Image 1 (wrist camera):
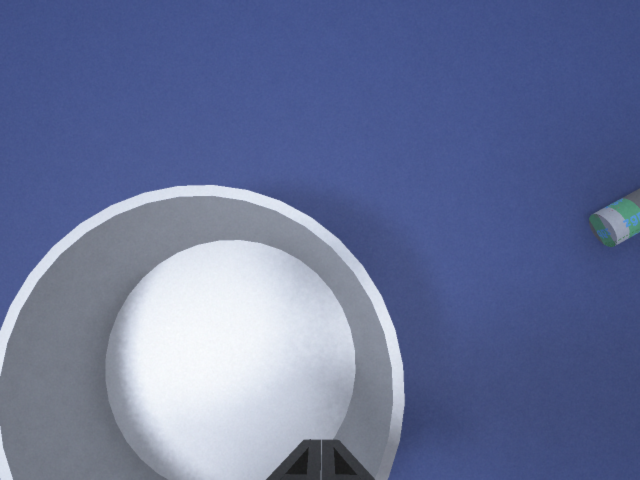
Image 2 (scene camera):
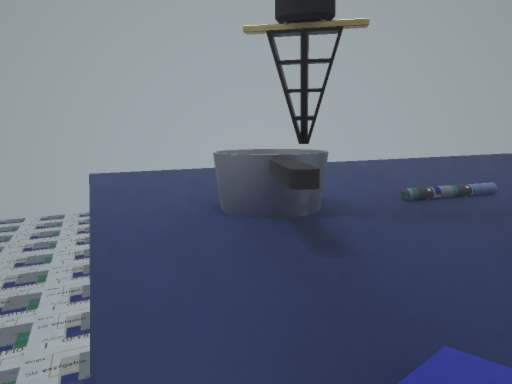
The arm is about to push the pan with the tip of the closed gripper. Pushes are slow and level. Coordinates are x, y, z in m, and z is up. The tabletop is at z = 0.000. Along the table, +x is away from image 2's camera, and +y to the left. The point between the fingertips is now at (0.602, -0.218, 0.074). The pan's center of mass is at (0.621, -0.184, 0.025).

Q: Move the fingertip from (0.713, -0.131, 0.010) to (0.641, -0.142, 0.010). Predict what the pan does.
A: It slides, and turns counterclockwise by about 25° (seen from above).
